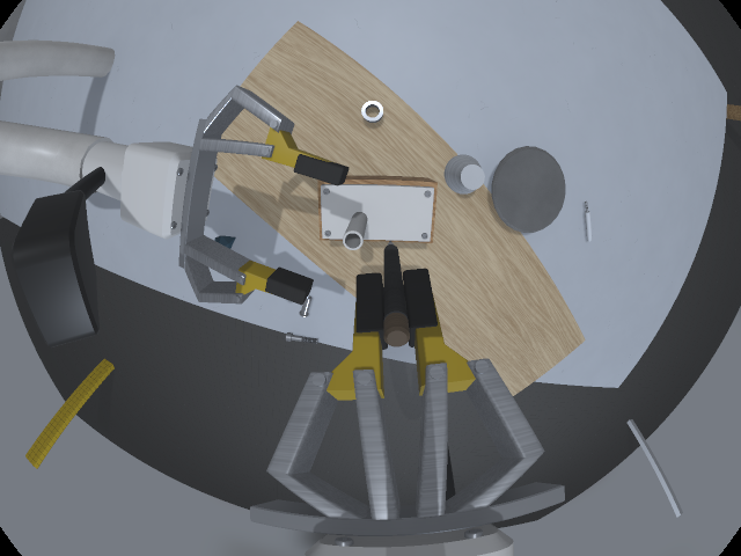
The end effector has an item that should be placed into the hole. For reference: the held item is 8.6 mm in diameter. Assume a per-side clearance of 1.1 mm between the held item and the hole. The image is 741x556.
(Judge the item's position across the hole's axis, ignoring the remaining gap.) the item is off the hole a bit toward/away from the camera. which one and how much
toward, 3 mm
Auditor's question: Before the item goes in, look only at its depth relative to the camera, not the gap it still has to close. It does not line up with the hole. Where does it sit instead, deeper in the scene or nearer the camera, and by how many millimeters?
Nearer the camera, 3 mm
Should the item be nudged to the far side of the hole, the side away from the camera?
Yes
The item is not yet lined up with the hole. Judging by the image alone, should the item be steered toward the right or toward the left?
Toward the left
